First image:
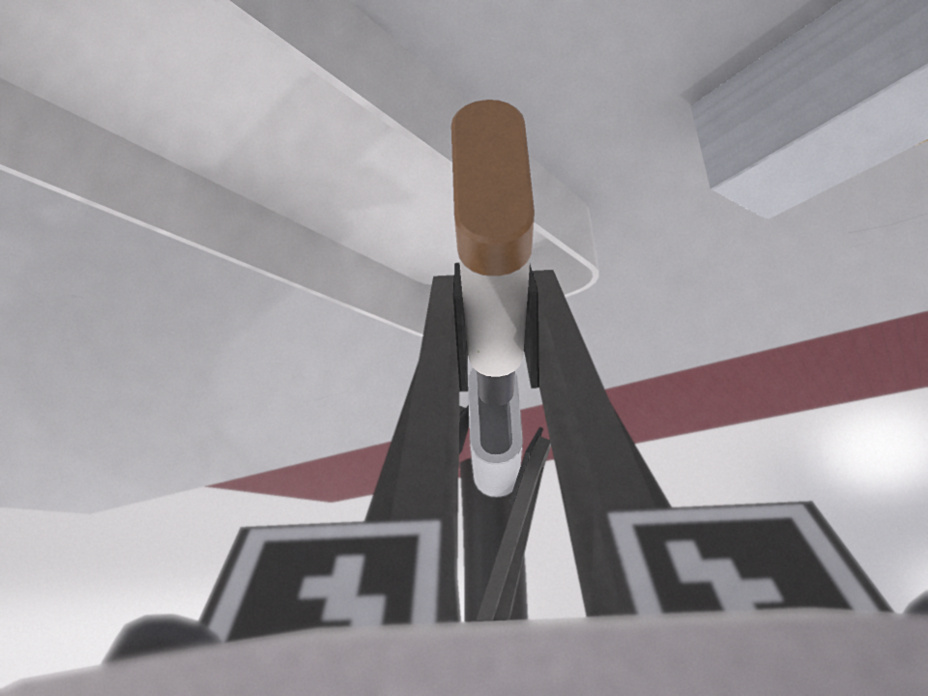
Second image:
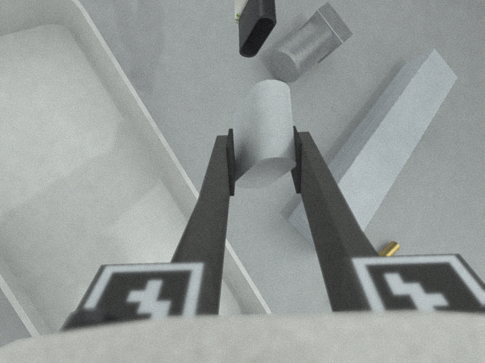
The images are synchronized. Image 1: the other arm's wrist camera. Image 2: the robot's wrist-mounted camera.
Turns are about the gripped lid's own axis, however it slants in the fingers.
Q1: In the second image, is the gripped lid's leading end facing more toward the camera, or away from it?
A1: Away
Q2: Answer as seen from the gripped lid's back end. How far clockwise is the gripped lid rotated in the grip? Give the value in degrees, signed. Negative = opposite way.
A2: +25.3
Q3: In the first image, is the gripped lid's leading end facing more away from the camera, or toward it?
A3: Toward
